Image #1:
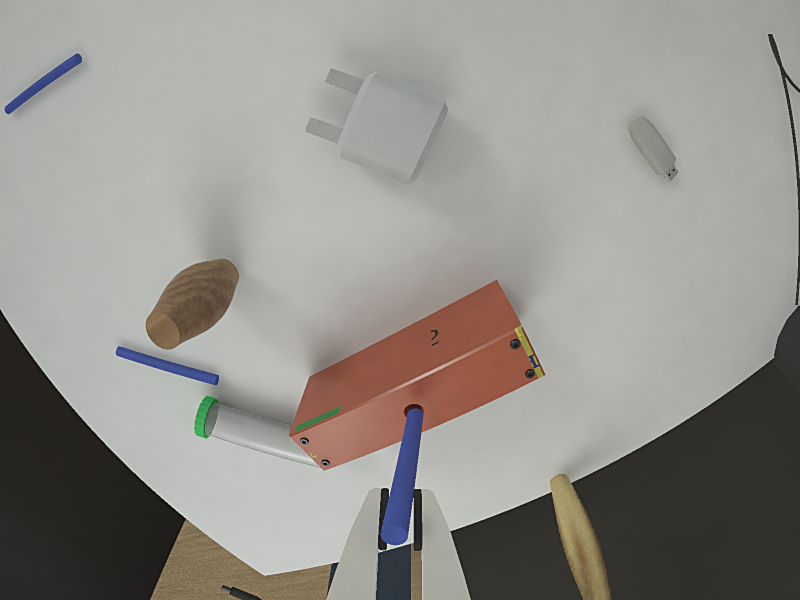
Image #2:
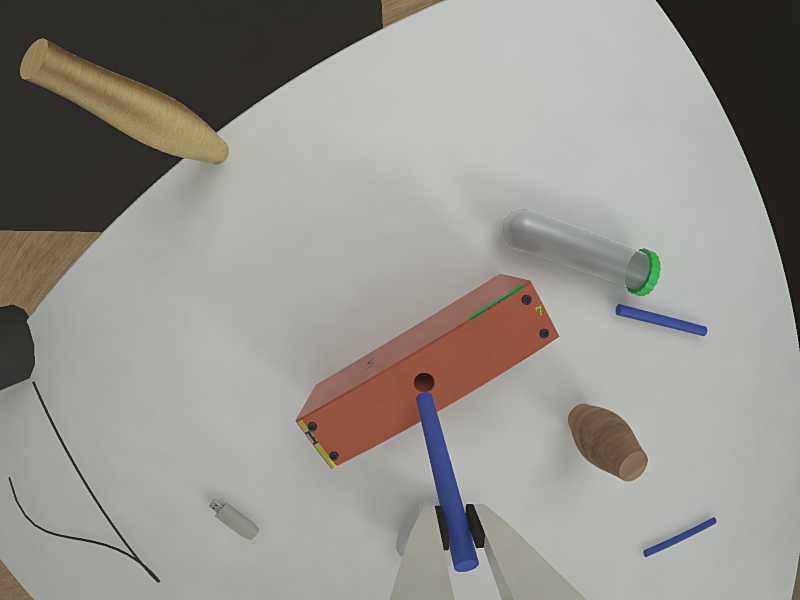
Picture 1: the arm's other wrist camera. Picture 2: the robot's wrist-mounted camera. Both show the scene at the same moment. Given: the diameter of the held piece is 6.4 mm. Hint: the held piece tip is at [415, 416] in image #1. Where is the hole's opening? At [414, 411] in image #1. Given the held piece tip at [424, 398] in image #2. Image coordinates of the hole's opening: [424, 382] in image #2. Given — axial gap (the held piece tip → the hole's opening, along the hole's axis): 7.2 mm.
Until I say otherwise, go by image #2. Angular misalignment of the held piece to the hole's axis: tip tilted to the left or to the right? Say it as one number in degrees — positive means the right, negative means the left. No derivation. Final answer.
-2
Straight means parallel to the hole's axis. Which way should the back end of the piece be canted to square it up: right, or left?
It should be canted left.
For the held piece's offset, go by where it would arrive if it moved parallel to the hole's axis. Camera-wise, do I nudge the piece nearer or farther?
nearer
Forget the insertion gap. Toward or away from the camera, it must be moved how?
Toward the camera
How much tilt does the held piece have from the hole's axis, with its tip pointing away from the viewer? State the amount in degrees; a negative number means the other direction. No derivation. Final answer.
-17
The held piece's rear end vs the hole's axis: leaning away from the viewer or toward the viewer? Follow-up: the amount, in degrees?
away, 17 degrees
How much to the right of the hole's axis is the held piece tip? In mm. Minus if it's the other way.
-1.1
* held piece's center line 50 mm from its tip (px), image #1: [403, 484]
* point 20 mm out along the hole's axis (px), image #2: [428, 401]
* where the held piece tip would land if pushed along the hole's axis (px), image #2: [423, 392]
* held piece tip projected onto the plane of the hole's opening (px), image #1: [415, 404]
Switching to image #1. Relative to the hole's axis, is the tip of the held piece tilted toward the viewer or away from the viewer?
away
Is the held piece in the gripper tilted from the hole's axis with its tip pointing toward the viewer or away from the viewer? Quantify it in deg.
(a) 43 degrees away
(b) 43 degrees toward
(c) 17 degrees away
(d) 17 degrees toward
c
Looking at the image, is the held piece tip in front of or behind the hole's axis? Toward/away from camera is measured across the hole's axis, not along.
in front
